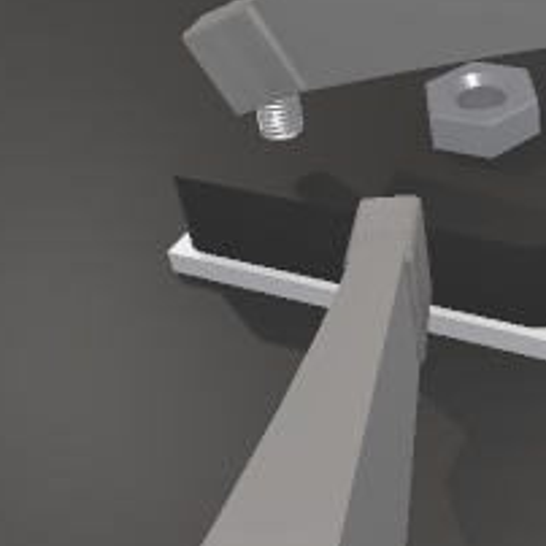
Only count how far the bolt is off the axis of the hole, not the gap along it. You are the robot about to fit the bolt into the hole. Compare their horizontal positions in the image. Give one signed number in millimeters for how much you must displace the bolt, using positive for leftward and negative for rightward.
-38 mm

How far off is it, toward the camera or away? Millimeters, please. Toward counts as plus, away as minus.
+3 mm
